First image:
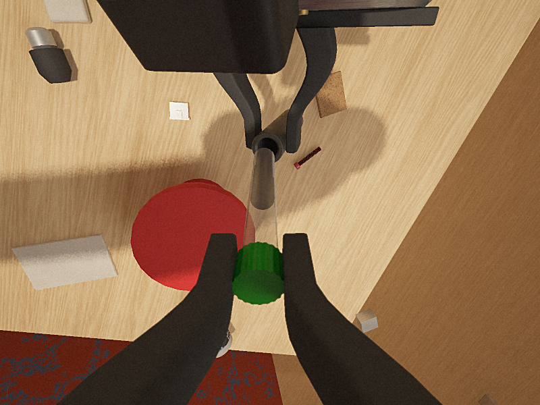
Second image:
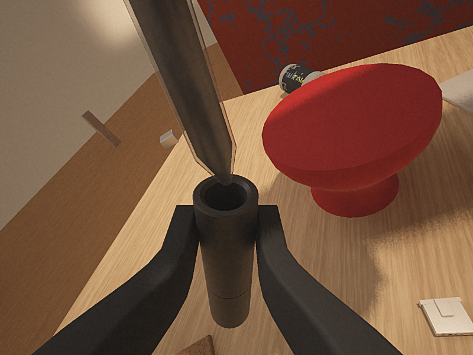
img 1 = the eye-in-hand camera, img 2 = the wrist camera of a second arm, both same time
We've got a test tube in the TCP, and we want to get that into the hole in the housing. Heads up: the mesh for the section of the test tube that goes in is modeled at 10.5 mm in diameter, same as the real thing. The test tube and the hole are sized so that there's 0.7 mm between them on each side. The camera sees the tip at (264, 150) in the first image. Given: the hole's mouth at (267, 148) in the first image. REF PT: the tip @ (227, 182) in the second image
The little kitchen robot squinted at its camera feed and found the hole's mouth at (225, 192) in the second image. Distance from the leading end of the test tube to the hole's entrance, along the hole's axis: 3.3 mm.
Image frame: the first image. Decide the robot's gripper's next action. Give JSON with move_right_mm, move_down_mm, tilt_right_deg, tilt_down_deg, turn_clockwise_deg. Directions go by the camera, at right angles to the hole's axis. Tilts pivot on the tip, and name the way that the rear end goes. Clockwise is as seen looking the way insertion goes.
{"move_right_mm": 0.5, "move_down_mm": 0.0, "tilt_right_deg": -16, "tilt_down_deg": -2, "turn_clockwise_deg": 0}
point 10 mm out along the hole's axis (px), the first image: (261, 154)
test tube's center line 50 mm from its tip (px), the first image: (262, 200)
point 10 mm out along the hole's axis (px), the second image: (224, 161)
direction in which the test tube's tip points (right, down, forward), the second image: [0.27, 0.79, 0.56]
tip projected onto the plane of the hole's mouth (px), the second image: (227, 192)
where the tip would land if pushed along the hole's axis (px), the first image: (266, 148)
